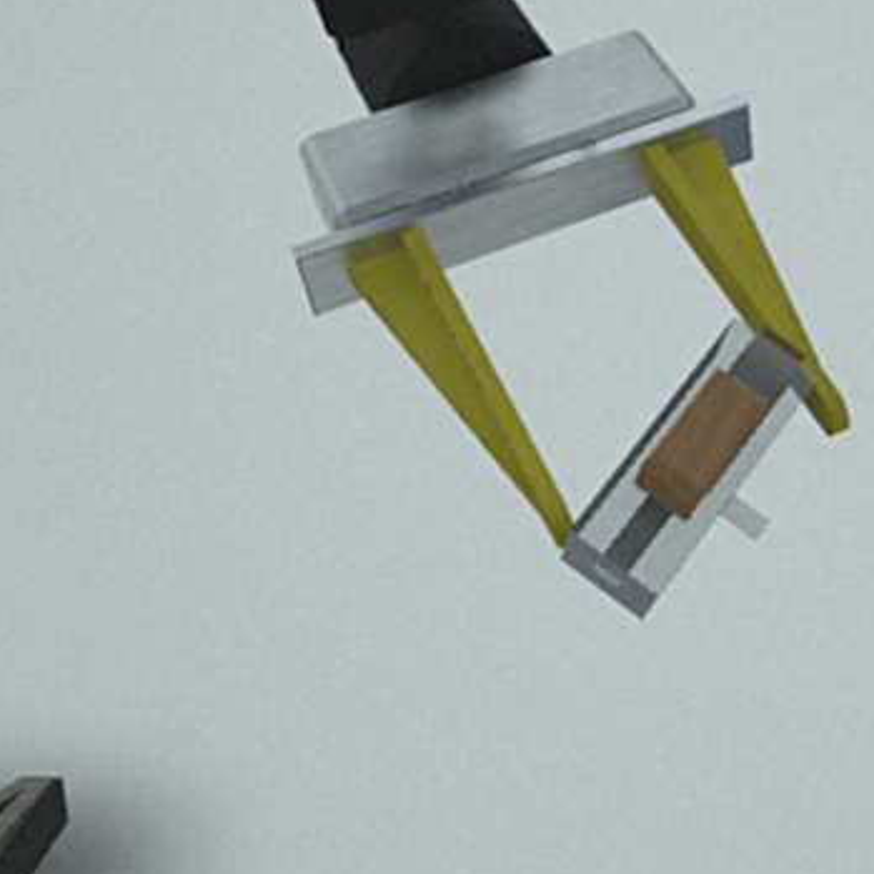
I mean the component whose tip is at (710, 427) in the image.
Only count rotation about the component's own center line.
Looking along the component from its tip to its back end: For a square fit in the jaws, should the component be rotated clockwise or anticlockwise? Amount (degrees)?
clockwise, 30.1°

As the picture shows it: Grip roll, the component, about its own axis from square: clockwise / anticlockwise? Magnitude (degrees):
anticlockwise, 30.1°

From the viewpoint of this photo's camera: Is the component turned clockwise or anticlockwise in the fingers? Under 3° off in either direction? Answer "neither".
anticlockwise

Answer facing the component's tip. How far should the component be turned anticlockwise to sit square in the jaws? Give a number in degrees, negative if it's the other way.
-30.1
